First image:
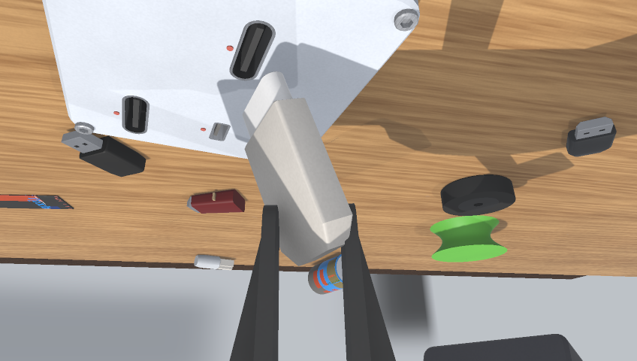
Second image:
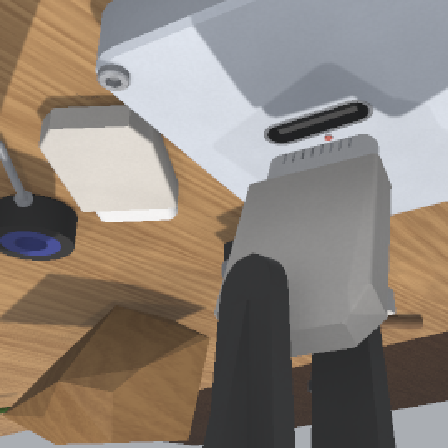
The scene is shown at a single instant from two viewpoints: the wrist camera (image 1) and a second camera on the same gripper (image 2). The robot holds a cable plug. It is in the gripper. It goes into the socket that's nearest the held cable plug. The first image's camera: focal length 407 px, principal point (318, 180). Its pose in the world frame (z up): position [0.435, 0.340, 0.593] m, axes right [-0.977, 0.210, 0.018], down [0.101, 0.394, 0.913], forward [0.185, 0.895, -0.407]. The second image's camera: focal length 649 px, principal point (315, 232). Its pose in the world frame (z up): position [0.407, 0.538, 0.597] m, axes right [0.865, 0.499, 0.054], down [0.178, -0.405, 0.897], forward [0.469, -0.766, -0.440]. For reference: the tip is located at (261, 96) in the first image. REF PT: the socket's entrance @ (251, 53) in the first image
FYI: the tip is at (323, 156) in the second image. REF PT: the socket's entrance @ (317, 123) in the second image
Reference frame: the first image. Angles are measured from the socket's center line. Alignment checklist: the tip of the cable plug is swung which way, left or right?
left
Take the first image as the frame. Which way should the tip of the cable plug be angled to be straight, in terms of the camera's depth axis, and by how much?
Away from the camera, 6°
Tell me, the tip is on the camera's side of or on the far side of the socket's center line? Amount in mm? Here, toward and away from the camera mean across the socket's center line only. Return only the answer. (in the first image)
far side, 4 mm
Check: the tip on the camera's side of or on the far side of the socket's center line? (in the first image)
far side
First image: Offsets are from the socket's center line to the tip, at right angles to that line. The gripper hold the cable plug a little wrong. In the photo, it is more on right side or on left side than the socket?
Right side
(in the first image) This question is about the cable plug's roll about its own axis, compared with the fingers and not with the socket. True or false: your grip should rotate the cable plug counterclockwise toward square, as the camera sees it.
True
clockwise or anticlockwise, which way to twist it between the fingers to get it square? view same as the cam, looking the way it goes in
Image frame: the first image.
anticlockwise
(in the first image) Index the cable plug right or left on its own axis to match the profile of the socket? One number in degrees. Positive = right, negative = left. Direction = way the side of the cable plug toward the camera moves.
-3
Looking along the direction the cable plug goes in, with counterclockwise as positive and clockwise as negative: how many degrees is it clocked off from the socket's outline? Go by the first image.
-3°
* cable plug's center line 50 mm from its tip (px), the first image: (320, 252)
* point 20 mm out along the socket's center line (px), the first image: (247, 108)
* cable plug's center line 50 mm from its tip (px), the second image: (295, 340)
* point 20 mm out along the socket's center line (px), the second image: (322, 197)
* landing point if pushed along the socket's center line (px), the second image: (320, 109)
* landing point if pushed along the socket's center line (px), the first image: (262, 62)
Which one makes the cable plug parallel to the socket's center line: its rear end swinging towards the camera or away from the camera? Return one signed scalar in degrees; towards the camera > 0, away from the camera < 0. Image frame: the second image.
-21
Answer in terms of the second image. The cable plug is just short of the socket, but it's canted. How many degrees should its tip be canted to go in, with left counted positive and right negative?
+8°
